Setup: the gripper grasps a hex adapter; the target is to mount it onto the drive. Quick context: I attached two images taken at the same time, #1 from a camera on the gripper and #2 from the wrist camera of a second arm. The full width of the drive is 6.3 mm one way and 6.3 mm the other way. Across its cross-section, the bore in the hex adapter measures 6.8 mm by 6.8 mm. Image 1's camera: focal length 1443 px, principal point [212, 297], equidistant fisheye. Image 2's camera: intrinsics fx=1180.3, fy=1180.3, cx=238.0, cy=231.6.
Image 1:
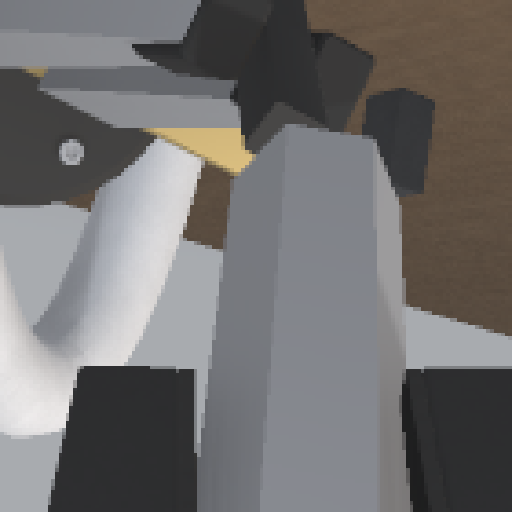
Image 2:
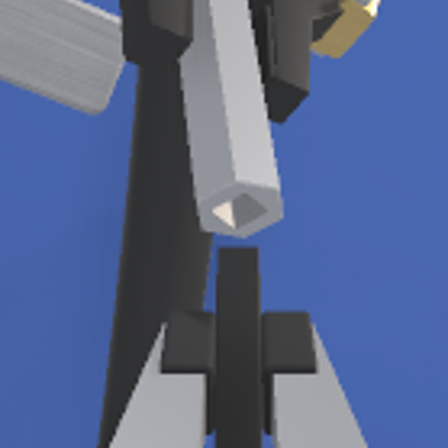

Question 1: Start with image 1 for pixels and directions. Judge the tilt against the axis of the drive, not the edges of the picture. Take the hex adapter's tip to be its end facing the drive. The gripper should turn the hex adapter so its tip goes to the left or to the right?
So the tip goes to the left.

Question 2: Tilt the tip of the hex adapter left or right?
Left

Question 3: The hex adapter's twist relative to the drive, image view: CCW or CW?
CW

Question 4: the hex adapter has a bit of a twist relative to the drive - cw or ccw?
cw

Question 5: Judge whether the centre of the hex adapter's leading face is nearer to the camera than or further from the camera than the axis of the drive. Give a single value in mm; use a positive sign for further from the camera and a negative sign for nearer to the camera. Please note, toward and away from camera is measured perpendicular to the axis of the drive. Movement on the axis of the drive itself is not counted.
-1.8

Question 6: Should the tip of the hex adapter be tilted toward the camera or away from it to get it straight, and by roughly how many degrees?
Toward the camera, 2°

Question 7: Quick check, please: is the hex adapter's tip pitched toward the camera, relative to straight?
No
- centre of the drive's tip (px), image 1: [286, 138]
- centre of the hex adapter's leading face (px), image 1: [317, 190]
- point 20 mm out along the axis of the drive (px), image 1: [305, 266]
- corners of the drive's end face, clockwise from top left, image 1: [278, 100], [332, 129], [295, 175], [241, 147]
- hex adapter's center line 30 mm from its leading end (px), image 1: [307, 419]
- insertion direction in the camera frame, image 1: [-0.04, -0.64, 0.77]
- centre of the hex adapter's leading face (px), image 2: [240, 211]
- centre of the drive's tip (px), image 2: [238, 259]
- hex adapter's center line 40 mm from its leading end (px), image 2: [214, 34]
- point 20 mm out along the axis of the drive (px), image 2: [238, 161]
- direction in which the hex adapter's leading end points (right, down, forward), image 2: [0.11, 0.80, -0.59]
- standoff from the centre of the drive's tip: 11.7 mm
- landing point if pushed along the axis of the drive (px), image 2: [240, 269]
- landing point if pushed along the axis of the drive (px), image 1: [305, 120]

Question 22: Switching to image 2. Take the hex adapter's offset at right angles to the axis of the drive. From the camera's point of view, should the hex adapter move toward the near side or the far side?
Toward the near side.

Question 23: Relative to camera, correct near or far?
Near
